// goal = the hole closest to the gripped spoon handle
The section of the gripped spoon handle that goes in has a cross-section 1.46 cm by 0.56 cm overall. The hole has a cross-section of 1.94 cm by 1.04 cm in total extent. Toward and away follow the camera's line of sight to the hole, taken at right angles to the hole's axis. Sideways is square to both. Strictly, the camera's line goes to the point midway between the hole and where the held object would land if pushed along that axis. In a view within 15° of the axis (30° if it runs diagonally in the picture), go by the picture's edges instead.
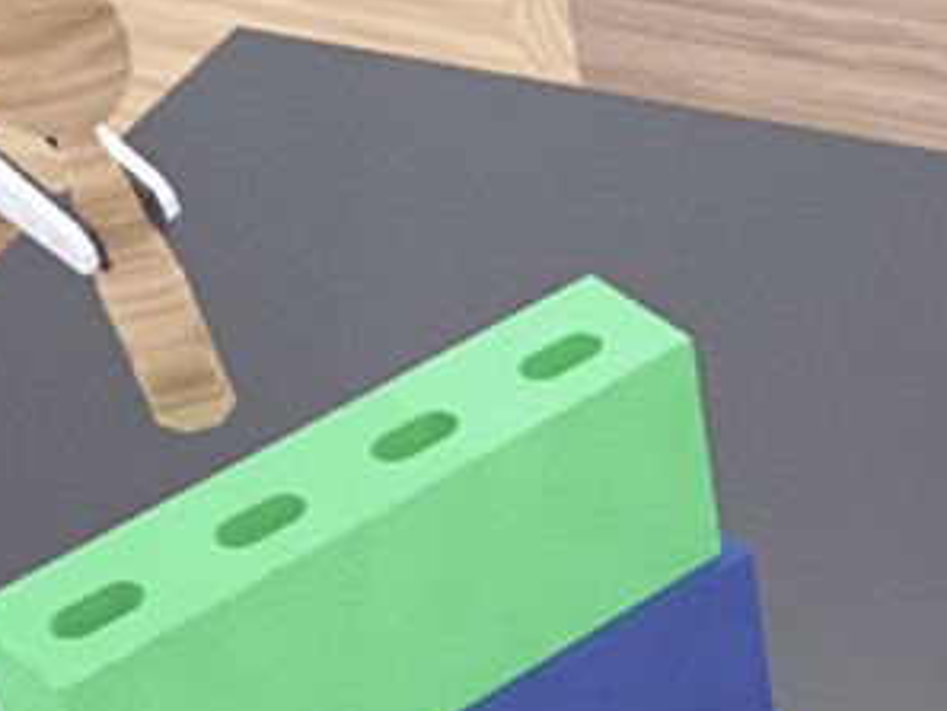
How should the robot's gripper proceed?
Swing the gripped spoon handle's top 6° to the right and 12° further from the camera, pivoting on its bottom. Turn it 29° anticlockwise, as seen from its top. Shift the gripped spoon handle 6 mm to the right and 6 mm further from the camera. Then push it straight in.
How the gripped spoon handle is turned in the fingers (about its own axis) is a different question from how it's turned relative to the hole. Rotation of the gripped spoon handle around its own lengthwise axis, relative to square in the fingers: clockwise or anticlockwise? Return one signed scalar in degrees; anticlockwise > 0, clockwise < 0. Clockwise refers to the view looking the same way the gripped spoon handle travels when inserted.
-29
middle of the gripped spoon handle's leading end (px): (201, 421)
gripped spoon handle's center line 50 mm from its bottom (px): (122, 240)
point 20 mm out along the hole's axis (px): (240, 438)
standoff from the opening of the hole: 30 mm
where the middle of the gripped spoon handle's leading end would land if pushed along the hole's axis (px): (234, 546)
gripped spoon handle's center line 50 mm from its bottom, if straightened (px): (142, 196)
